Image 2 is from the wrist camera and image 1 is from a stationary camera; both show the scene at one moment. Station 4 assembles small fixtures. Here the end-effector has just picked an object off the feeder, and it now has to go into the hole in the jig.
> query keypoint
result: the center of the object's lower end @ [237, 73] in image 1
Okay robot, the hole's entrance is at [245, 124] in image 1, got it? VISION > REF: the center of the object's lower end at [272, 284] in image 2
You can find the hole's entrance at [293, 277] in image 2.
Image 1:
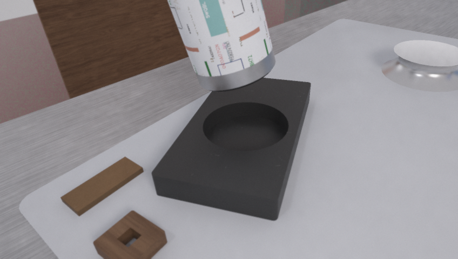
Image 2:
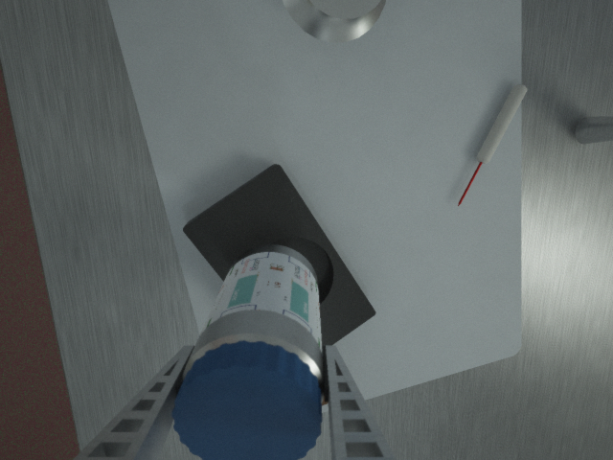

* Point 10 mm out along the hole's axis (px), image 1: [245, 112]
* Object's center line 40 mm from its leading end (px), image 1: [220, 17]
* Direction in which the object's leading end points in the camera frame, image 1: [0.29, 0.81, 0.52]
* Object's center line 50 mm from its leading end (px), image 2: [263, 338]
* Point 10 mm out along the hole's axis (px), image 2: [295, 283]
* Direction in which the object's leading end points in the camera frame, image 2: [0.00, -0.37, 0.93]
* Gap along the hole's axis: 30.9 mm
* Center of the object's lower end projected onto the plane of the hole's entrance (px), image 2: [268, 267]
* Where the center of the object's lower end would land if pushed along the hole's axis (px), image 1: [239, 110]

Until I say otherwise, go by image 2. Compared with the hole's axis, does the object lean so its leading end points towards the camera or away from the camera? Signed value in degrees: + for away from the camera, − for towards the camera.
-5

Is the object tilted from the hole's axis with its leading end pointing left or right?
Right

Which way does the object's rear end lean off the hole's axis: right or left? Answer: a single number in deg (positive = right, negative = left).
-13

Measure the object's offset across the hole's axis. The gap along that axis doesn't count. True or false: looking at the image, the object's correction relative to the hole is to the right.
True

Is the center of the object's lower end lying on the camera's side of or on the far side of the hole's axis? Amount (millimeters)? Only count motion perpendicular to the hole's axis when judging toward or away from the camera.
Camera's side, 13.6 mm

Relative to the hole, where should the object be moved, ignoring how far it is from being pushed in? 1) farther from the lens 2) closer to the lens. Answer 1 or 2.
1

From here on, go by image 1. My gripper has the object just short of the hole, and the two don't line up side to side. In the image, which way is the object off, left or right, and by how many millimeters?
Left, 4.2 mm
